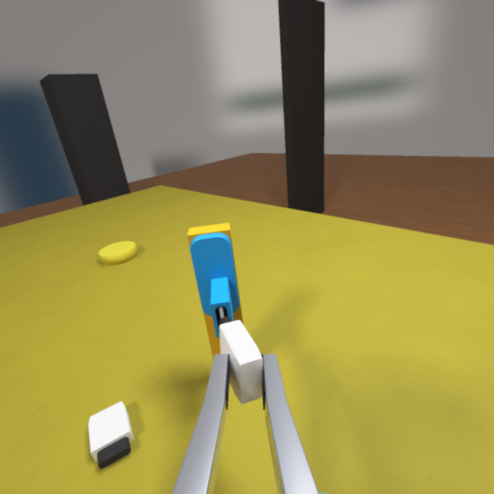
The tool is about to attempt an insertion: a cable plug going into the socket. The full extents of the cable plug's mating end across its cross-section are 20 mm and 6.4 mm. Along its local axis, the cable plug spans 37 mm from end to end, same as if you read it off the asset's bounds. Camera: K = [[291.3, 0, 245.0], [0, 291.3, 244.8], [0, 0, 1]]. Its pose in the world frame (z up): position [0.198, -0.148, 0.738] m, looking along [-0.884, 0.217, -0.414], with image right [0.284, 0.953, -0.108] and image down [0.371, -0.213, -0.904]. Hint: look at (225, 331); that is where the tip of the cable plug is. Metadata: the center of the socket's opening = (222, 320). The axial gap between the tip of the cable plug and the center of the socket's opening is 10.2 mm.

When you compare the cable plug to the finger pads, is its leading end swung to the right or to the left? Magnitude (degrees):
left, 22°

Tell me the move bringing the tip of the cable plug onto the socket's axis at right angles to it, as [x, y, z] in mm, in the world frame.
[-0.2, -1.1, 0.0]

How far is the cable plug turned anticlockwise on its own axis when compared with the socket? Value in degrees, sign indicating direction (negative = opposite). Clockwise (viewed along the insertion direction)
-6

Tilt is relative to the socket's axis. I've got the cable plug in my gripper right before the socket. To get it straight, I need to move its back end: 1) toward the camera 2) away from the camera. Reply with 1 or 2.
2

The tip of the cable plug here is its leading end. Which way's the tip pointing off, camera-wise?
Away from the camera.

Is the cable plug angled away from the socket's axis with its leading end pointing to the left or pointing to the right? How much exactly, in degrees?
left, 17°

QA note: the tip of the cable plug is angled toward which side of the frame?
Left

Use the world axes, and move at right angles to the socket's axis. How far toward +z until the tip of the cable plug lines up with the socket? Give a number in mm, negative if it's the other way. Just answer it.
0.0

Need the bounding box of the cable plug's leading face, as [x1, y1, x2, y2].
[219, 316, 231, 346]

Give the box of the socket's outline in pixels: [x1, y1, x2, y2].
[215, 305, 230, 334]

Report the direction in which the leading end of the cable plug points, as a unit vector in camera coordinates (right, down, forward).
[-0.37, -0.33, 0.87]

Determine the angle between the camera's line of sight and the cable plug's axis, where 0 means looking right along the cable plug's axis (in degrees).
40°

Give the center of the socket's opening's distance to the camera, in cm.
17.6 cm

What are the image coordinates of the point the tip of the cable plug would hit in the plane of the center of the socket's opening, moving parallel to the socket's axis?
(224, 320)

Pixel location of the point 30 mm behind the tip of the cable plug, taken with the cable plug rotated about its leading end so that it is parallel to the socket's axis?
(227, 376)
